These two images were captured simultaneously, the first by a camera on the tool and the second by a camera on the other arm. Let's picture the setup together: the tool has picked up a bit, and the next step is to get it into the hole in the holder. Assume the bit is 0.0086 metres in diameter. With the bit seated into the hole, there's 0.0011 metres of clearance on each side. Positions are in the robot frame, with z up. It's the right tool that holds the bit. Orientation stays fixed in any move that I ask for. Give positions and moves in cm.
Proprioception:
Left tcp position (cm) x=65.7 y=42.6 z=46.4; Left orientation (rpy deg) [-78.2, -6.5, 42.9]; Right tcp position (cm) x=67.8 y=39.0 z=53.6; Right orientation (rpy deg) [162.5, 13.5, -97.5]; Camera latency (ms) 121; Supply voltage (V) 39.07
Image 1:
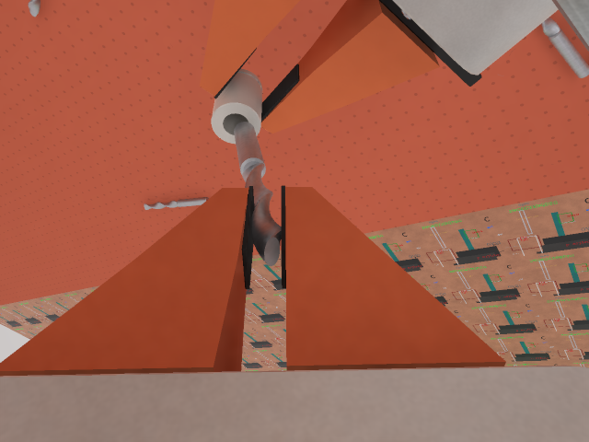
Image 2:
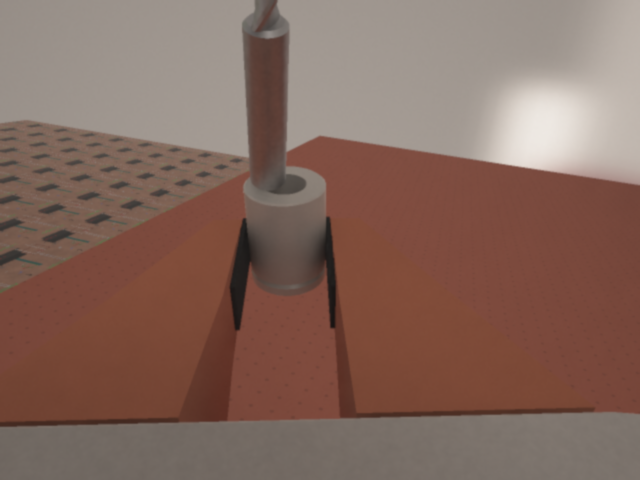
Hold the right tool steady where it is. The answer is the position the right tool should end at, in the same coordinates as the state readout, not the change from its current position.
x=67.8 y=39.0 z=53.6
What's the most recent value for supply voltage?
39.07 V
